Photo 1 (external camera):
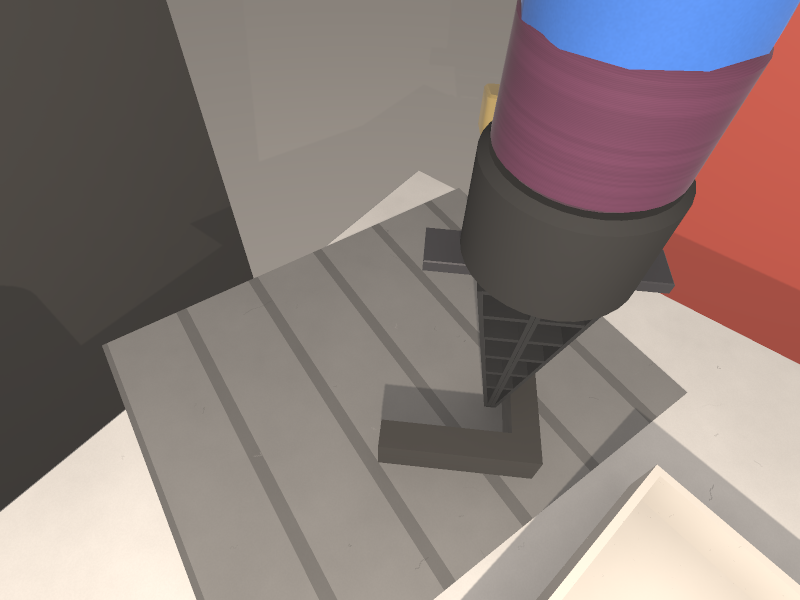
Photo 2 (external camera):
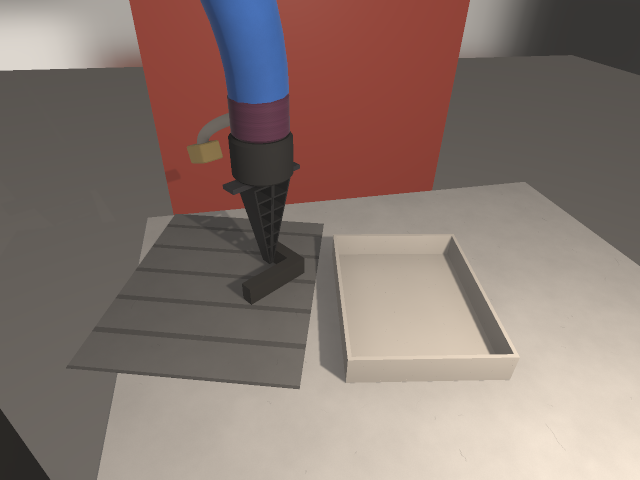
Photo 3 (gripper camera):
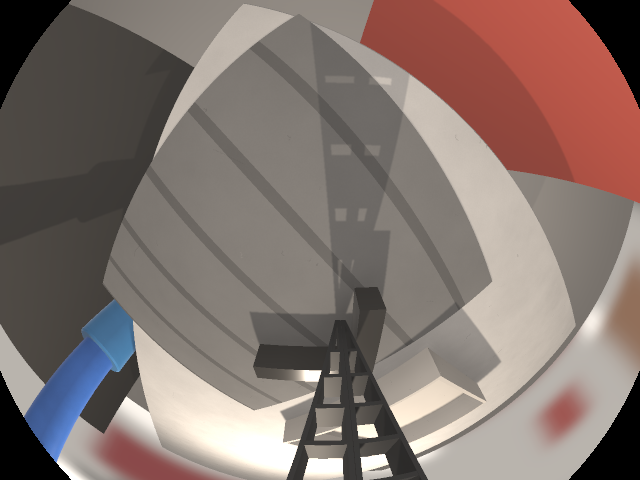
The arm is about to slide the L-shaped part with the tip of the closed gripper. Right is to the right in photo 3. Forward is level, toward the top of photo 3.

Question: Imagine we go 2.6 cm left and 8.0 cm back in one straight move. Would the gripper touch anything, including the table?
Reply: Yes
